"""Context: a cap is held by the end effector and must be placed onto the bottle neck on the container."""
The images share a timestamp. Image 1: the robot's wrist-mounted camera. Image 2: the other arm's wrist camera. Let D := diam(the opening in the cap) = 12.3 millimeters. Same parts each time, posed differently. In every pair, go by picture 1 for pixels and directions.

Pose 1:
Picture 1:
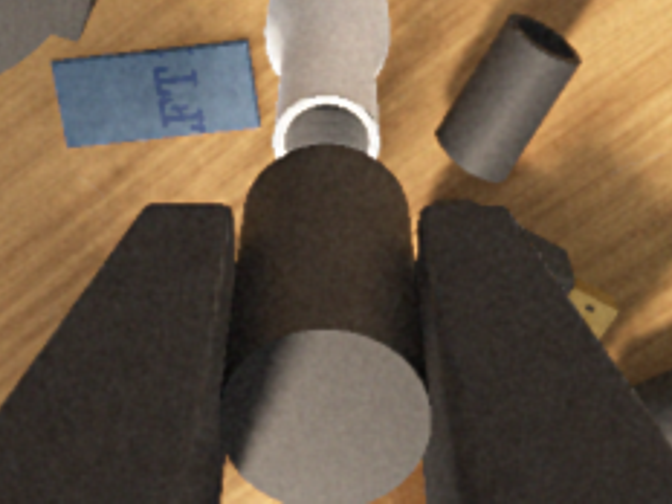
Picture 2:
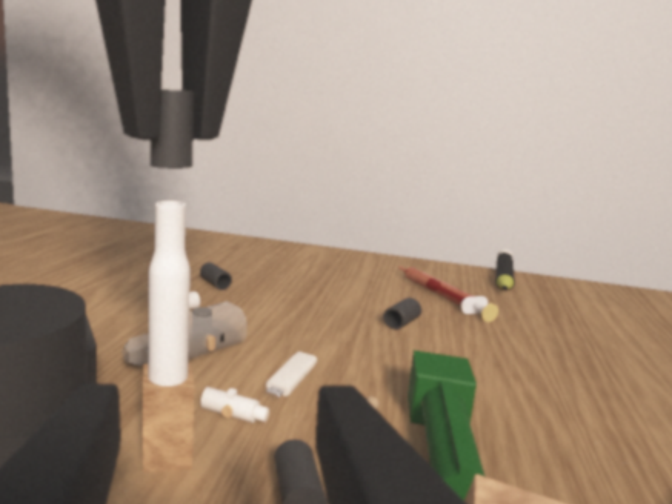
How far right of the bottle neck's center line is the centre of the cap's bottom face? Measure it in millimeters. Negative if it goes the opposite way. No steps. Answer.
0

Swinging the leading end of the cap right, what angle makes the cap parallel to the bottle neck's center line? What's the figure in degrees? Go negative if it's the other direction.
0

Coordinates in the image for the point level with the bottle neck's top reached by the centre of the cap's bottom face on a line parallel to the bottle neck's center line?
(326, 142)

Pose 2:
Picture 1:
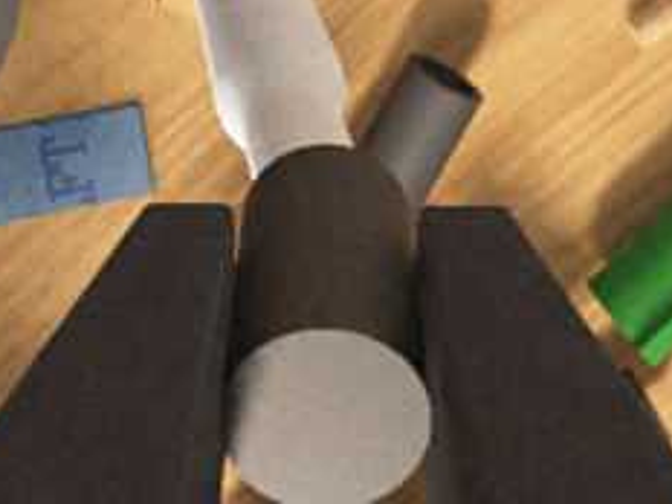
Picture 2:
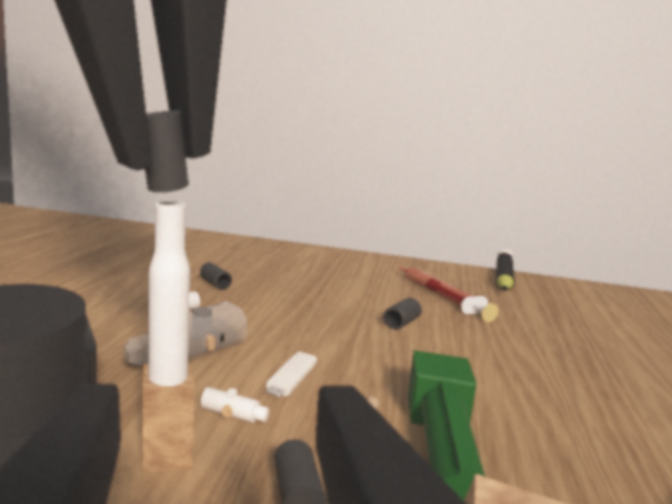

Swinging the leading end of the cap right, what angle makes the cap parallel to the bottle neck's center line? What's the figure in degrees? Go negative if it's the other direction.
-10

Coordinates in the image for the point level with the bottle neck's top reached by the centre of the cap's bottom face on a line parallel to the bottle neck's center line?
(316, 186)
